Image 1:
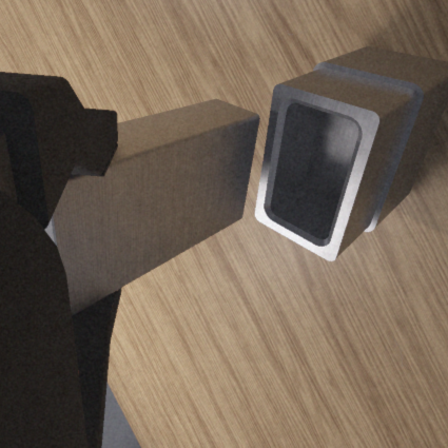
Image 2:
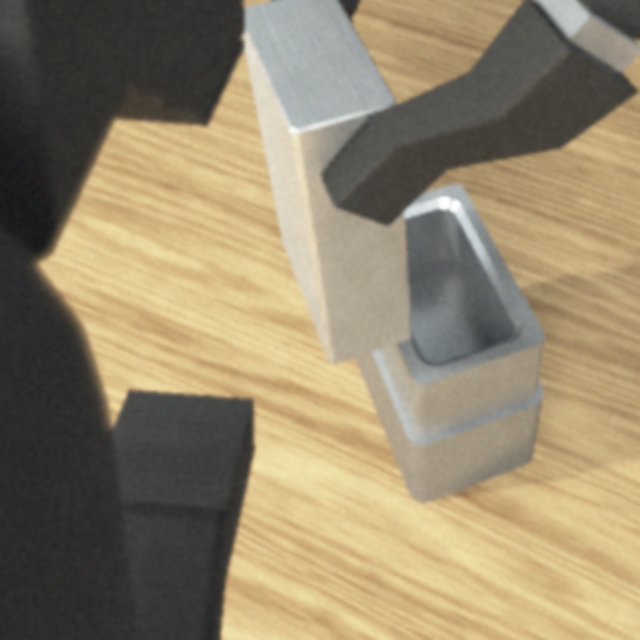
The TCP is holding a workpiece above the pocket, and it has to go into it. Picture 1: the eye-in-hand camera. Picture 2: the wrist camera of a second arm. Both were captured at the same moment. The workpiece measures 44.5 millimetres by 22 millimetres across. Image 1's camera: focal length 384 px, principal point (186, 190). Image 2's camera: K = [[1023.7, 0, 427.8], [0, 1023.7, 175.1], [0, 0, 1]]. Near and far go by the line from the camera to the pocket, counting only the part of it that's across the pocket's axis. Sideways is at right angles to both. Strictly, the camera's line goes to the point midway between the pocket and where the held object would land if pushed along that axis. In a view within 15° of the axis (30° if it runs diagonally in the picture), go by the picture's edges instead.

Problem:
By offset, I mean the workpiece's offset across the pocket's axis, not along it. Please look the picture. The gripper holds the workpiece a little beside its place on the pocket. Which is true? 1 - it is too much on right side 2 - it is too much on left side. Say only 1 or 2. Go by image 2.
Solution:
2
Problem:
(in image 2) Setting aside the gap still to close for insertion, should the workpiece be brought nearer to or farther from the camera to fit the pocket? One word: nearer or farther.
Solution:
farther
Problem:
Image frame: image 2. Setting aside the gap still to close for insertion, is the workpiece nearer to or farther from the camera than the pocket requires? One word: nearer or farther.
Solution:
nearer
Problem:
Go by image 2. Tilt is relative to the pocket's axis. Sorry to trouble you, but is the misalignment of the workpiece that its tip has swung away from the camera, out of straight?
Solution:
No
